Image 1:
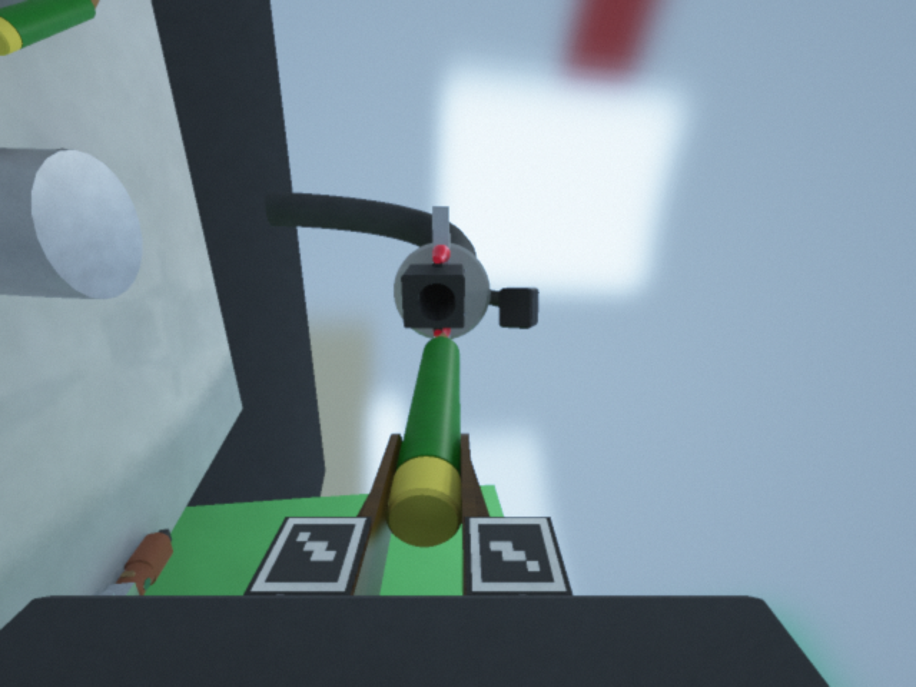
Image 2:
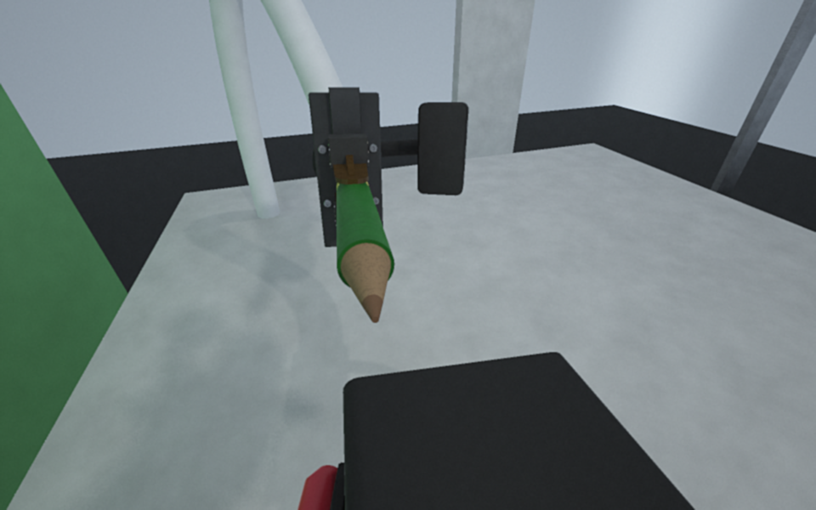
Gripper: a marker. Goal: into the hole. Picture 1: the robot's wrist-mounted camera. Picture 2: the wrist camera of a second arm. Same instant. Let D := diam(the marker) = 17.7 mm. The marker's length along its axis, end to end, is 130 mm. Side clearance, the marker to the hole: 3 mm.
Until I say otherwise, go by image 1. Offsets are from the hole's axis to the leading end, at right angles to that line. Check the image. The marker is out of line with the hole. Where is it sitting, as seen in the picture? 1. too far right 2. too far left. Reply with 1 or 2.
1
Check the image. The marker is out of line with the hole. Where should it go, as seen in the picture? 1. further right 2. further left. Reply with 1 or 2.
2
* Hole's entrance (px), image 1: (436, 302)
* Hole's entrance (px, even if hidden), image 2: (453, 438)
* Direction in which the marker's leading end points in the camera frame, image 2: [0.18, 0.41, -0.89]
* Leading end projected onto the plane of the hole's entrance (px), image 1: (445, 318)
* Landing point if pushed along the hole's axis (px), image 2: (393, 426)
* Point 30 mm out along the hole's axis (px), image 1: (433, 316)
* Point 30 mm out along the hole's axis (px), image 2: (416, 331)
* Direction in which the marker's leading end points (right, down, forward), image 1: [0.00, -0.35, 0.94]
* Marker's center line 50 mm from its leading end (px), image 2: (361, 240)
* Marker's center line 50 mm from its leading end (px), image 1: (439, 372)
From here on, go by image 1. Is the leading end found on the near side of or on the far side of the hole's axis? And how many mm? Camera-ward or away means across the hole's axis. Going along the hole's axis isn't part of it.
Far side, 9.1 mm
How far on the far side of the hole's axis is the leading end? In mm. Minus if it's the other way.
+9.1
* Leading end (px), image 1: (443, 334)
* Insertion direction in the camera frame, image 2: [0.18, 0.41, -0.89]
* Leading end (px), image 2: (375, 319)
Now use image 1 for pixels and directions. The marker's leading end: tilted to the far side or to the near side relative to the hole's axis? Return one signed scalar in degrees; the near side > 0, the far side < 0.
0
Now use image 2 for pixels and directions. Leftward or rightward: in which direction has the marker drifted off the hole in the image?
Leftward
